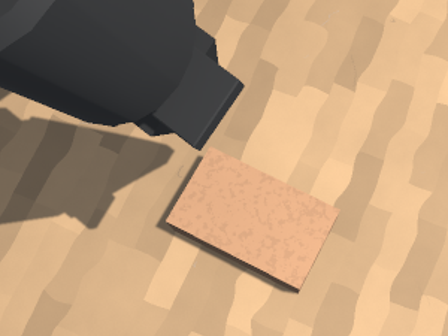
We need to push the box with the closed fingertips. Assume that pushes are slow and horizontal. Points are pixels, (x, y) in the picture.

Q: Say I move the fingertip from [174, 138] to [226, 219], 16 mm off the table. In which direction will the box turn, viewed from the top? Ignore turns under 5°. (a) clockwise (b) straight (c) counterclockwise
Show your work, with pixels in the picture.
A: In the picture, it goes mostly down.
The center of mass is at [254, 220].
The push's line passes left of the center of mass.
Pushing down, left of the center of mass, turns it counterclockwise.
Answer: c
